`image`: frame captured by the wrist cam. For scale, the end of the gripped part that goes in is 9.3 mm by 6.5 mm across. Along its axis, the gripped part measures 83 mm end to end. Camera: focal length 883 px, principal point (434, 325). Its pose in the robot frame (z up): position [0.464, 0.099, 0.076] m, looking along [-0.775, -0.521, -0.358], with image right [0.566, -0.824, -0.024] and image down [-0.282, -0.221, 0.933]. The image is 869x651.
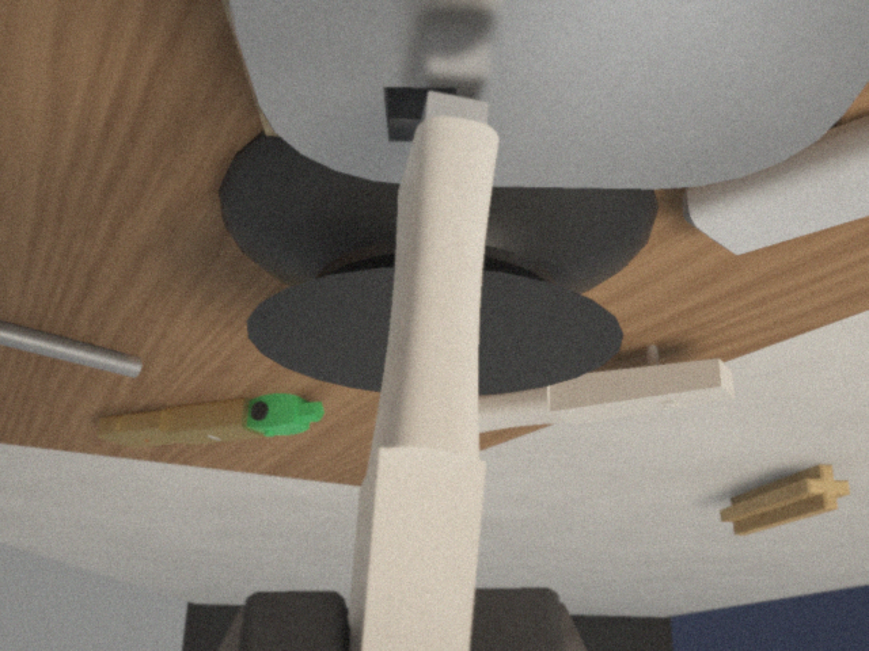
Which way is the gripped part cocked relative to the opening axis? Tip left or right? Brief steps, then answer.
Tip at (449, 121)
50 mm back along its center line: (407, 590)
If it were straight, that would be at (439, 595)
The difference has a component of 32.1 px left
At about 11.37 px/mm, that's 32.1 / 11.37 = 2.8 mm
Its tail end leans asin(2.8 / 50) = 3° that way, so its tip points right
Answer: right

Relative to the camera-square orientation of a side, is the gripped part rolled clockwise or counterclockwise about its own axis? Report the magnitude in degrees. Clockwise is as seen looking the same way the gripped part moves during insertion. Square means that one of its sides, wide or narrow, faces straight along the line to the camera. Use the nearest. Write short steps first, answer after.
Across its tip, its midline runs from (422, 116) to (477, 126)
Square to the camera, that would run from (422, 119) to (477, 124)
So it's rolled about 9° clockwise
Answer: clockwise, 9°

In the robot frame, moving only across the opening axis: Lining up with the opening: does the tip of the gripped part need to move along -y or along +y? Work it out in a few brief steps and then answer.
Move right ≈ -3.2 mm, along [0.55, -0.83, 0.00]
Move farther from the camera ≈ 1.1 mm, along [-0.83, -0.55, 0.00]
y: -3.2 × -0.83 + 1.1 × -0.55 = 2.1 mm
Answer: +y

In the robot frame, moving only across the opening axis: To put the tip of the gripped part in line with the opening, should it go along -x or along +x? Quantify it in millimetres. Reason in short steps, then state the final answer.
Move right ≈ -3.2 mm, along [0.55, -0.83, 0.00]
Move farther from the camera ≈ 1.1 mm, along [-0.83, -0.55, 0.00]
x: -3.2 × 0.55 + 1.1 × -0.83 = -2.7 mm
Answer: -x, 2.7 mm

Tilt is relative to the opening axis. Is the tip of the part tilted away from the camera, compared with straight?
Yes

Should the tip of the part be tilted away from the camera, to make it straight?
No

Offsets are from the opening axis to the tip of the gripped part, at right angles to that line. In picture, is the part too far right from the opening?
Yes

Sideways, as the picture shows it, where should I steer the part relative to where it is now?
Further left

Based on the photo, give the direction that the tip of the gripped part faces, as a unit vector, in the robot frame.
[-0.02, -0.08, -1.00]

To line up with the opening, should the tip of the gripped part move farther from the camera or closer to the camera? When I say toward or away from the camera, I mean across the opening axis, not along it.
farther

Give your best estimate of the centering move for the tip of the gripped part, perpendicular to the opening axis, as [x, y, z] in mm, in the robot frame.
[-2.7, 2.1, 0.0]

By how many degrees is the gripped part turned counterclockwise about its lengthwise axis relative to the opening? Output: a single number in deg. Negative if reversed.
-11

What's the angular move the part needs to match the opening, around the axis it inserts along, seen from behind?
11 degrees counterclockwise

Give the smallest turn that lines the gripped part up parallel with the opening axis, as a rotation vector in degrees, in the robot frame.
[5, -1, 0]

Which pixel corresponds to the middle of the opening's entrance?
(420, 116)

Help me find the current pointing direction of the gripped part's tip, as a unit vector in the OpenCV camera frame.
[0.08, -0.91, 0.42]

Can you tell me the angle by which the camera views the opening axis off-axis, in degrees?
56°

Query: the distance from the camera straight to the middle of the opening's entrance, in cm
10.1 cm

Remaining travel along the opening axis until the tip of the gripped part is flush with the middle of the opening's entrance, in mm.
1.4 mm

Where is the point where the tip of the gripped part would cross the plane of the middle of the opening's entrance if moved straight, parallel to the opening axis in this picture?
(450, 110)
